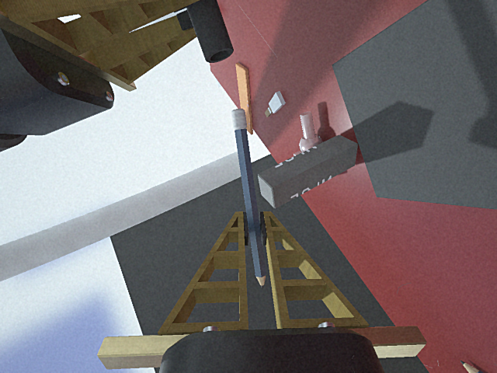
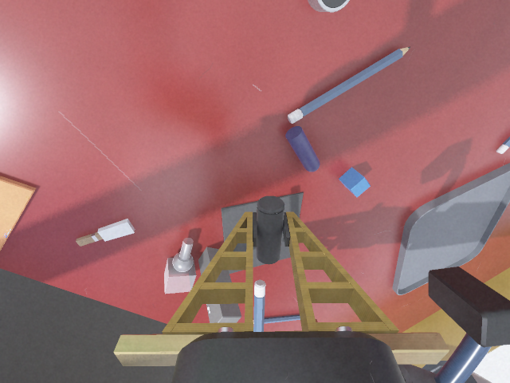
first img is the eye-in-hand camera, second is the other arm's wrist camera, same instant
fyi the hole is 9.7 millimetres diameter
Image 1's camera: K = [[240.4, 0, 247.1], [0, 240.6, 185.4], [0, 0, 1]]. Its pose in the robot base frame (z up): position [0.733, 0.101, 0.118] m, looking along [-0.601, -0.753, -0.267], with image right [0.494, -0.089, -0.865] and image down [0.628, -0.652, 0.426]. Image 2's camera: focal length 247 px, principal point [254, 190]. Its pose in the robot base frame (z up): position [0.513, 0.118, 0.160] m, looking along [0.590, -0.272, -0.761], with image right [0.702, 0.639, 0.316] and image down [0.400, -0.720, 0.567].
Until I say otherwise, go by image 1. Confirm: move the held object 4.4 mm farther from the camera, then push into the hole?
No. That move goes the wrong way. Swing the held object's rear end 12 deg right, pivoting on its leading end. Move the held object 4.4 mm closer to the camera. Then guide it straight in.
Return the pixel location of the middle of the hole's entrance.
[219, 55]
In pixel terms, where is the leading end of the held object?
[237, 109]
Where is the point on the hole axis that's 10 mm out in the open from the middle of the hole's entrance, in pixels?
[227, 77]
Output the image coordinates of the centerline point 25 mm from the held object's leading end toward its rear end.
[244, 158]
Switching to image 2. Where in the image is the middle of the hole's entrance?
[268, 255]
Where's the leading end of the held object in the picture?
[260, 282]
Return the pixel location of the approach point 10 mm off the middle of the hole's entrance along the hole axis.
[267, 266]
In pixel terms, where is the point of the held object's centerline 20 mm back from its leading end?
[259, 306]
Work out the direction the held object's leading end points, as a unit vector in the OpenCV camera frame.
[0.02, -0.93, -0.36]
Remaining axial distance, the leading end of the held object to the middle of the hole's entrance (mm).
24.8 mm
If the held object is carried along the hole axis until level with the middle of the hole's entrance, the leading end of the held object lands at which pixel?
[260, 255]
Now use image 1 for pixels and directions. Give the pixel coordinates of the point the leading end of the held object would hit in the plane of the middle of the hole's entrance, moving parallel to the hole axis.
[220, 59]
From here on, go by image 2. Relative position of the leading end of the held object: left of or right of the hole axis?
left
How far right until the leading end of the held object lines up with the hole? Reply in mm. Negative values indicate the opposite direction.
4.4
